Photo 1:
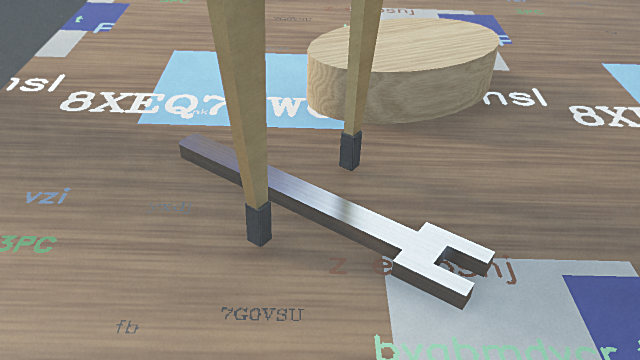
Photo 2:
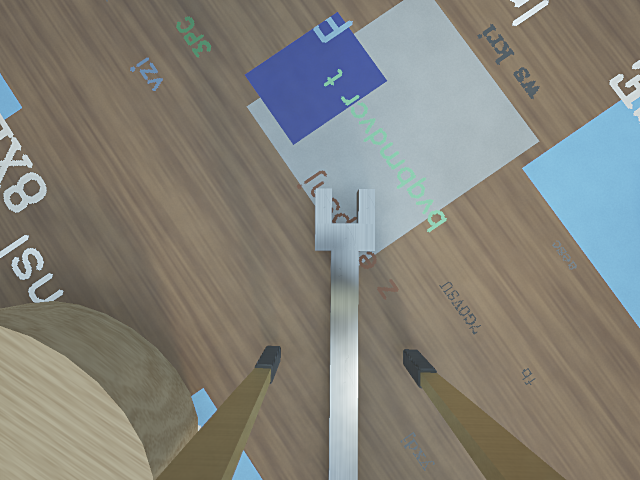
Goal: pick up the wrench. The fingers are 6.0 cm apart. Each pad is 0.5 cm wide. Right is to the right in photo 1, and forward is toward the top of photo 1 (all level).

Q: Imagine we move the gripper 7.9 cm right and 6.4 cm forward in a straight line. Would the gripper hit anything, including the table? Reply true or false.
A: true
